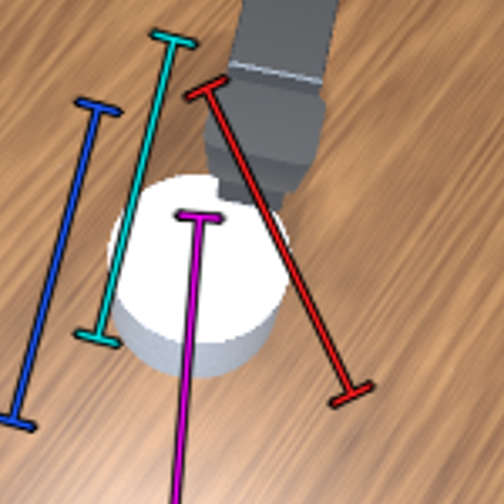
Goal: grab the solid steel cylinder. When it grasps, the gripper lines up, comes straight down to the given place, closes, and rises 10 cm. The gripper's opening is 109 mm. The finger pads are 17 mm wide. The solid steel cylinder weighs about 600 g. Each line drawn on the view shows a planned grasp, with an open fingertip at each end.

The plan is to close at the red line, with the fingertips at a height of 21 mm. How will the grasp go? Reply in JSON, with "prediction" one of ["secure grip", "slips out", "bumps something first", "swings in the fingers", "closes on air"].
{"prediction": "slips out"}
